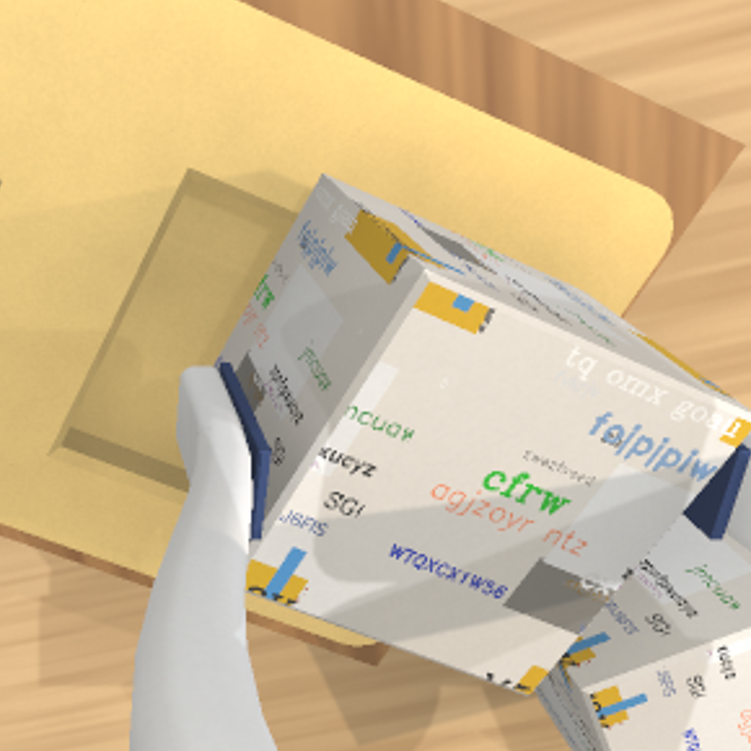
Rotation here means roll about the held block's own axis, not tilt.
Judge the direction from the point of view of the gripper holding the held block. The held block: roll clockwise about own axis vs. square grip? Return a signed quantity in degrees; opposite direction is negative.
23

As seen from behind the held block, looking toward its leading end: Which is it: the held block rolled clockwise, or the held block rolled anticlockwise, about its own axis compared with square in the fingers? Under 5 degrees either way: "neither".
Clockwise

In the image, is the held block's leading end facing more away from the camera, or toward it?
Away

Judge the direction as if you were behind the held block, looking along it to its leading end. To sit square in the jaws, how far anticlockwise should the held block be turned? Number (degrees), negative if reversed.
23

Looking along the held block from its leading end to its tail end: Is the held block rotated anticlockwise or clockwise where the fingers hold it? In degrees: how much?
Anticlockwise, 23 degrees
